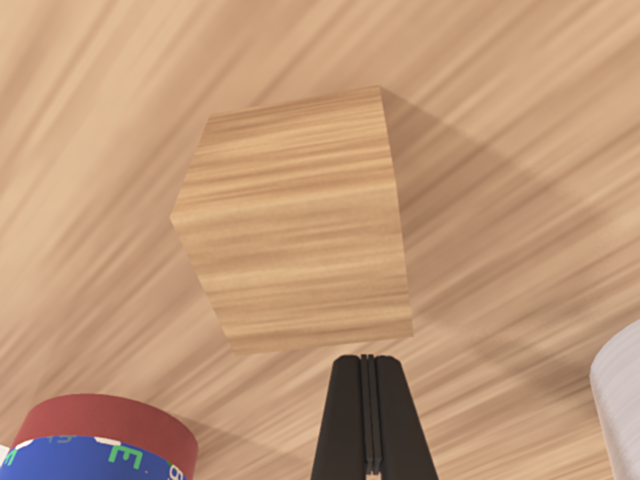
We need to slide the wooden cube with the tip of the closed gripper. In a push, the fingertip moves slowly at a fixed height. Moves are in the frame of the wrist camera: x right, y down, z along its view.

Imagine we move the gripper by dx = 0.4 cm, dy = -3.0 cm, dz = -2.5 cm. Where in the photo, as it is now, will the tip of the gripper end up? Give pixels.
(399, 229)

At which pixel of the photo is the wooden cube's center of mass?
(307, 220)

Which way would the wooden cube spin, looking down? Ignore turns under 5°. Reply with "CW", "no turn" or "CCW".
CCW
